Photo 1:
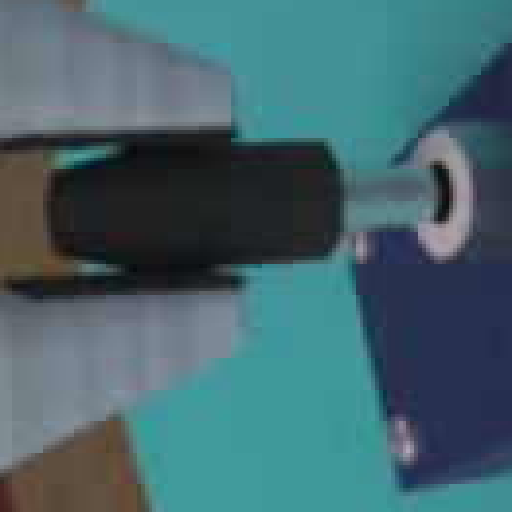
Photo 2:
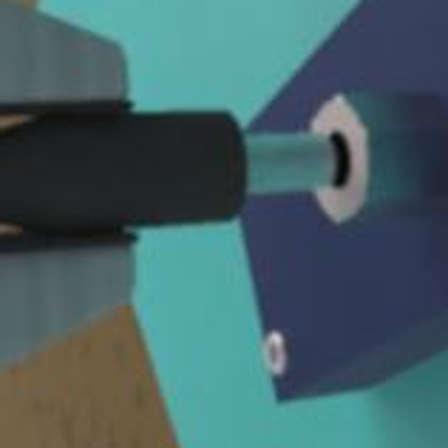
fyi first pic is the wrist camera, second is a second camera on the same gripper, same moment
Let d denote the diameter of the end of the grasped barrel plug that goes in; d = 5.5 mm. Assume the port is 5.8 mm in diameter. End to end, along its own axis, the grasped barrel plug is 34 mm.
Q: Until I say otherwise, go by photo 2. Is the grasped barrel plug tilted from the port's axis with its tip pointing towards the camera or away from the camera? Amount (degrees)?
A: 0°
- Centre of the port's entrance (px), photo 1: (439, 193)
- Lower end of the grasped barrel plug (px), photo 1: (429, 193)
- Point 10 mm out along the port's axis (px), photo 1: (339, 198)
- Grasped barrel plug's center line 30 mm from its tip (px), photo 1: (107, 211)
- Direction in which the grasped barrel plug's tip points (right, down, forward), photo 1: [0.88, -0.04, 0.48]
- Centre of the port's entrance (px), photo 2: (337, 159)
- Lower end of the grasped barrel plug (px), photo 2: (328, 160)
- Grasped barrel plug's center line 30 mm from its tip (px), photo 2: (21, 175)
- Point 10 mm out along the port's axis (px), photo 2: (244, 164)
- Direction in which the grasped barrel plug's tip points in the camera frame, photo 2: [0.89, -0.03, 0.46]
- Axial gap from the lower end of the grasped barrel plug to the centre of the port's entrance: 1.0 mm
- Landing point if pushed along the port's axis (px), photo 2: (337, 160)
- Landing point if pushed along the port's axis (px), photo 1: (439, 193)
